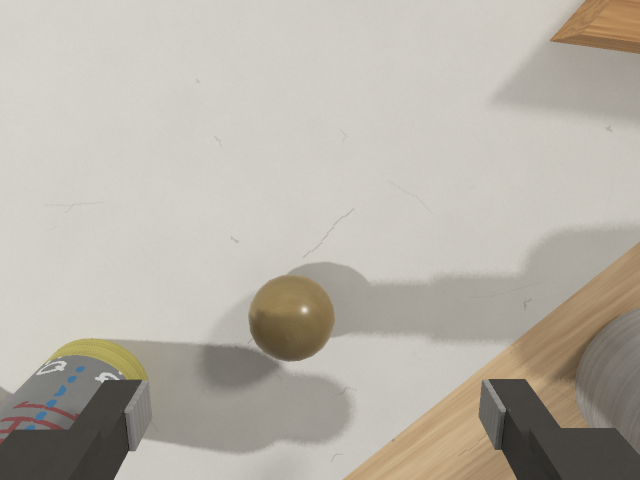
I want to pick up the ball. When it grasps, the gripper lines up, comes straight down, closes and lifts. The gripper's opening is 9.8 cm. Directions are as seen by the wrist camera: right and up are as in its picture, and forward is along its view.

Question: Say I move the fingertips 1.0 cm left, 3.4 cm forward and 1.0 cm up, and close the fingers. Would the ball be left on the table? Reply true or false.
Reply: true

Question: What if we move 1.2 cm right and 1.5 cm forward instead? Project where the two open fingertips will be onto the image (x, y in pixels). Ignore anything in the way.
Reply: (202, 384) and (502, 383)

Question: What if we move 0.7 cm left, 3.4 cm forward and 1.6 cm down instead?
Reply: (162, 414) and (433, 414)
